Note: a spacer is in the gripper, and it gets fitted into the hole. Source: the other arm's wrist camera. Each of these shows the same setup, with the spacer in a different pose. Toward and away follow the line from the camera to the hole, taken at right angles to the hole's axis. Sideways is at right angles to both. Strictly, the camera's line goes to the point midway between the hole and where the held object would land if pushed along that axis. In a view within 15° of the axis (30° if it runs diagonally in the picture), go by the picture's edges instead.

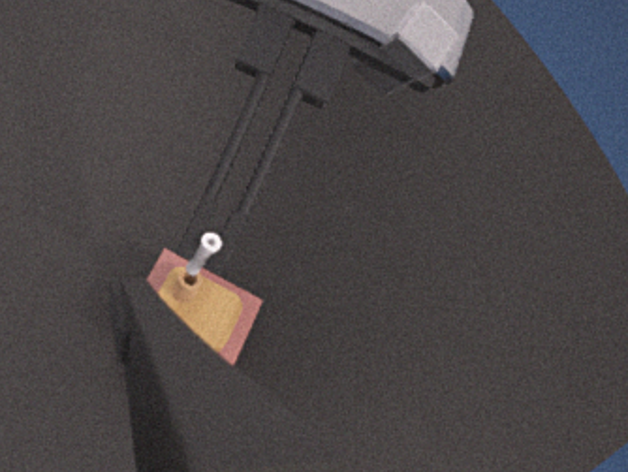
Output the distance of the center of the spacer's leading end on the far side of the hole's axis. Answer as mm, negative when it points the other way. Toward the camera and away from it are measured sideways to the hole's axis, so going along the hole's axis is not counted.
-1.7

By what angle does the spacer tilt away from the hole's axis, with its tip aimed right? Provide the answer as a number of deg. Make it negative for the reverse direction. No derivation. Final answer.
-5

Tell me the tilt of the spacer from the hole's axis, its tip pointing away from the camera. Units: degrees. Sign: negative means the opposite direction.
0

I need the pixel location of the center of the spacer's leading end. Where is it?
[192, 268]

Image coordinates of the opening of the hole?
[190, 278]

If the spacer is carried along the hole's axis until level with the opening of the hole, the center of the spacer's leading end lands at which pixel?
[186, 280]

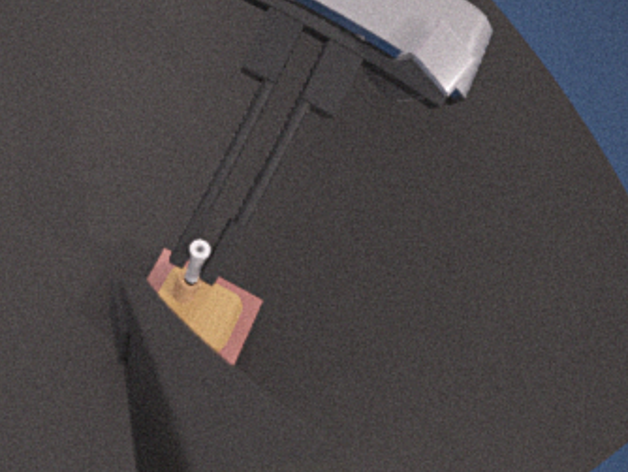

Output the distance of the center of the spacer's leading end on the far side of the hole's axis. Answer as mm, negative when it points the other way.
-4.0

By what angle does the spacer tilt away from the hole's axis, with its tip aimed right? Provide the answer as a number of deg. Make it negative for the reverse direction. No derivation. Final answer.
4

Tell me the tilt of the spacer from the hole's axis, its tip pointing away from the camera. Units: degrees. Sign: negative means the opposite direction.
4

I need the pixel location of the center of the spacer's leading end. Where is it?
[191, 276]

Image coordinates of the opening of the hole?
[190, 278]

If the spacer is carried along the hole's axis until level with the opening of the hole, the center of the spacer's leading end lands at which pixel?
[187, 285]

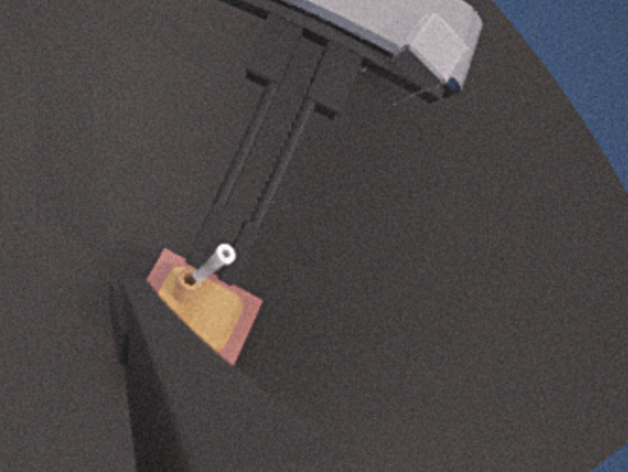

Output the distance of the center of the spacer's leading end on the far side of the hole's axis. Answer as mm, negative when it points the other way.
-1.9

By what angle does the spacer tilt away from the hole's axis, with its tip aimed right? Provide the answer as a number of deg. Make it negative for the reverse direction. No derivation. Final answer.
-13

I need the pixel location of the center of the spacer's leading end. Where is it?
[198, 275]

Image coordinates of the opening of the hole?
[190, 278]

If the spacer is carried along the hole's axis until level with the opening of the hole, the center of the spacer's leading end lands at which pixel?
[194, 284]

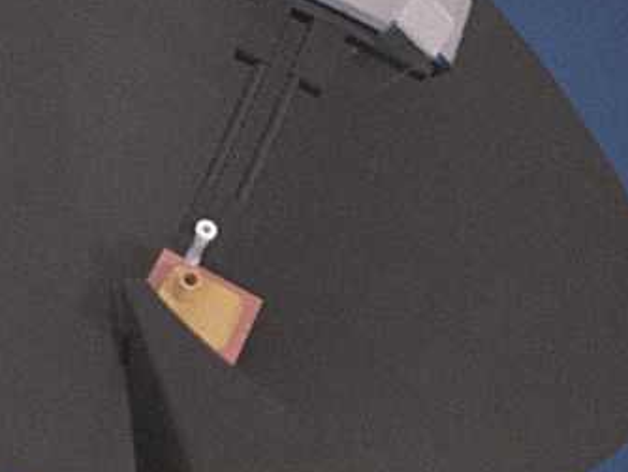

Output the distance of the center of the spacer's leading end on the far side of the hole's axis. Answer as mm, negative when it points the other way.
0.3

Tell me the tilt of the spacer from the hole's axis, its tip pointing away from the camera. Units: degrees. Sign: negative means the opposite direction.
1

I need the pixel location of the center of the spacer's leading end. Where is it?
[192, 259]

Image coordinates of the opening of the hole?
[190, 278]

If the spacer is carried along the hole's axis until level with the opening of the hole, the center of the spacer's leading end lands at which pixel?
[184, 274]

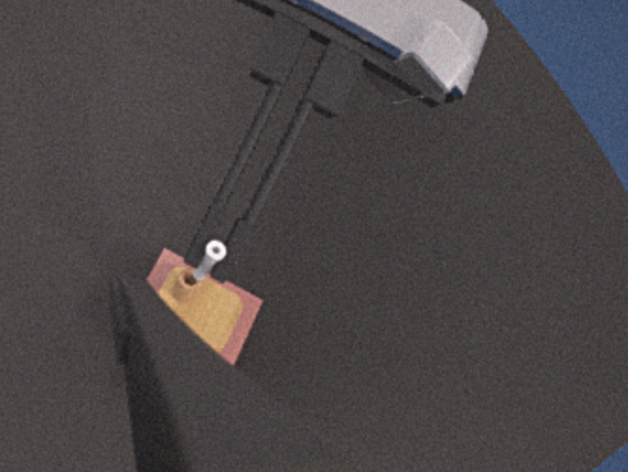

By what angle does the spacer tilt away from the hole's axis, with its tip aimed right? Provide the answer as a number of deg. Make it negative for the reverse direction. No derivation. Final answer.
-3

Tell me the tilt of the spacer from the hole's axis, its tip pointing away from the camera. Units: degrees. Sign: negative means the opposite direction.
3

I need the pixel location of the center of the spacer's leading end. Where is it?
[199, 274]

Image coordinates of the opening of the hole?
[190, 278]

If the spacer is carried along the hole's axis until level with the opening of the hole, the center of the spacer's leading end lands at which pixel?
[196, 280]
